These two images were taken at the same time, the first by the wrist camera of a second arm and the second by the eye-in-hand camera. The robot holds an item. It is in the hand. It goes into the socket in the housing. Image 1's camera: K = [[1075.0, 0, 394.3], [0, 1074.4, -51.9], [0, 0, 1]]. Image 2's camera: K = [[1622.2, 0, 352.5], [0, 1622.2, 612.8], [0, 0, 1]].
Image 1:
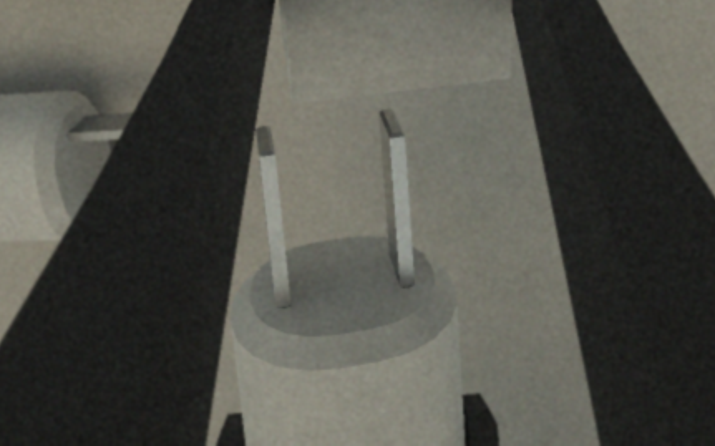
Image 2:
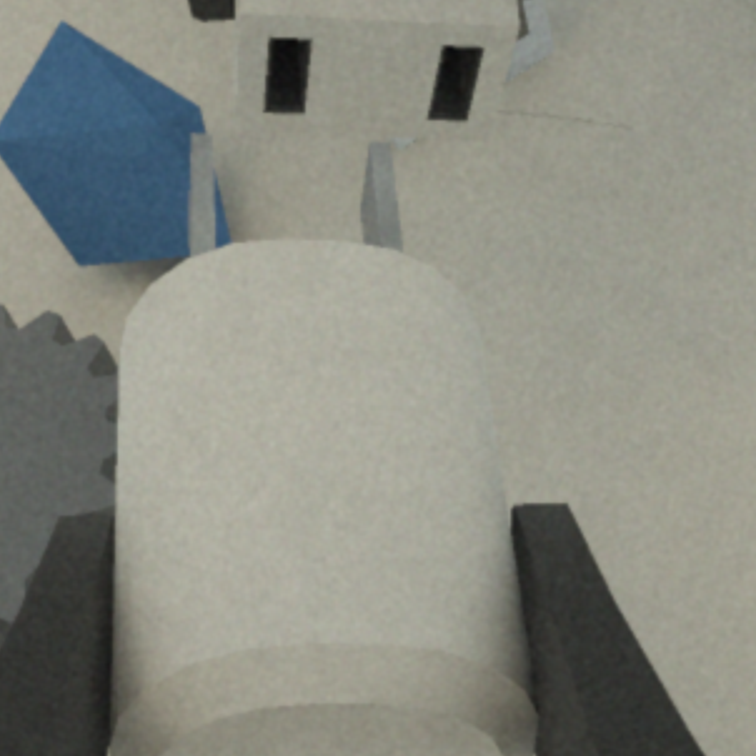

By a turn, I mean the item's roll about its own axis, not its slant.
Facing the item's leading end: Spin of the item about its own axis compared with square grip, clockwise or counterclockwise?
counterclockwise

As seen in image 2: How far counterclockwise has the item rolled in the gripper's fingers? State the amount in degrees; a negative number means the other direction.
-6
